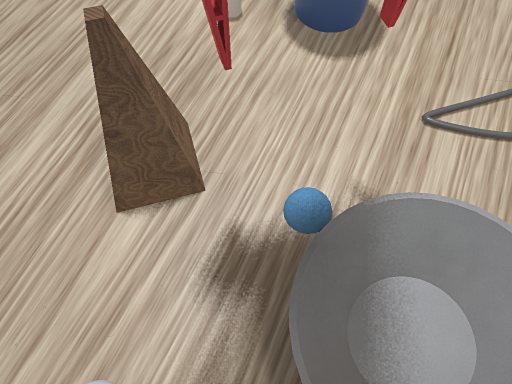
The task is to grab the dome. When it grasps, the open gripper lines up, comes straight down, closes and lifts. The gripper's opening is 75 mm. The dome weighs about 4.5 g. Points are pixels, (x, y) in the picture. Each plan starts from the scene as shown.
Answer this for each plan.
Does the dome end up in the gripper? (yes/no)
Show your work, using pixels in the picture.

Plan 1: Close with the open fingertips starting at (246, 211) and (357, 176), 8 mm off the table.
Way in: clear.
The fingers overlap it by 6 mm from their tips.
They meet a corner or a slope.
That's too steep for friction to hold.
Answer: no

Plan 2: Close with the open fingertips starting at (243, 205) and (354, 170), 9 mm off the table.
Way in: clear.
The fingers overlap it by 4 mm from their tips.
They meet a corner or a slope.
That's too steep for friction to hold.
Answer: no
